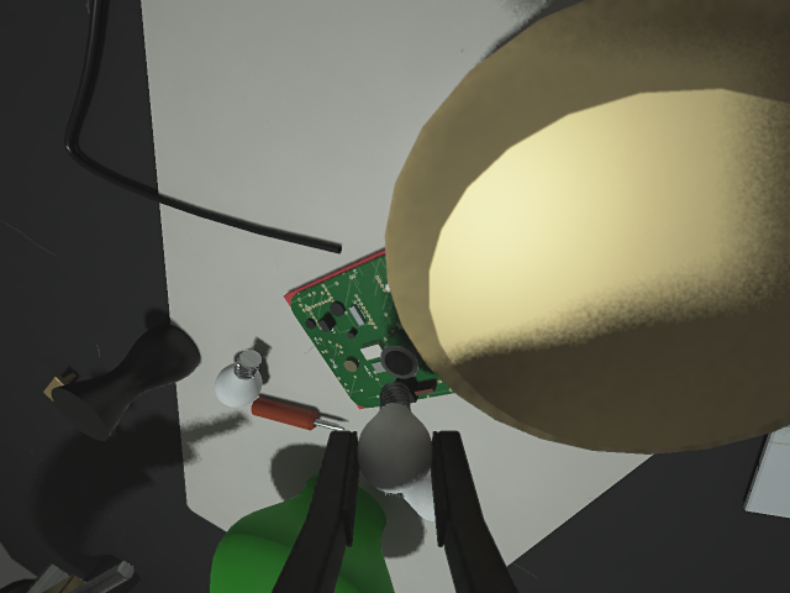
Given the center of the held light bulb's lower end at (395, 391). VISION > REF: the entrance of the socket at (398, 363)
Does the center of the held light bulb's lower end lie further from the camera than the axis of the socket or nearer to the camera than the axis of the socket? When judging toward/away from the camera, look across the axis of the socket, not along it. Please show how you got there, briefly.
Leading end at (395, 391), socket at (398, 363)
Gap along the axis ≈ 8.6 mm
Pushed straight in, it lands at (401, 377)
Its miss has a component of 11.6 px further from the camera
Scale that way ≈ 1.74 px/mm
Offset = 11.6 / 1.74 = 6.7 mm
Final answer: Further
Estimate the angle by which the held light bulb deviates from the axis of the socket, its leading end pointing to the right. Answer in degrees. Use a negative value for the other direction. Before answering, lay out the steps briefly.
Leading end at (395, 391)
30 mm back along its center line: (395, 458)
If it were straight, that would be at (364, 454)
The difference has a component of 28.5 px to the right
At about 3.09 px/mm, that's 28.5 / 3.09 = 9.2 mm
Its back end leans asin(9.2 / 30) = 18° that way, so its leading end points to the left
Final answer: -18
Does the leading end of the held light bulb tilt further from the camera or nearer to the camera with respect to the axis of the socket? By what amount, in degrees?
Further, 7 degrees
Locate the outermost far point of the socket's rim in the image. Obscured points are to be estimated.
(393, 373)
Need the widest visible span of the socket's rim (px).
31 px
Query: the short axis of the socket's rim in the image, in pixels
22 px
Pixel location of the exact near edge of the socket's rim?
(403, 352)
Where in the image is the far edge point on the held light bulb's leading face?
(390, 401)
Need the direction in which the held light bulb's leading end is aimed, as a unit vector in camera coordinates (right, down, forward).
[0.00, -0.48, 0.88]
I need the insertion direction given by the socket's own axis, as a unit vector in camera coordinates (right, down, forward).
[0.33, -0.46, 0.82]
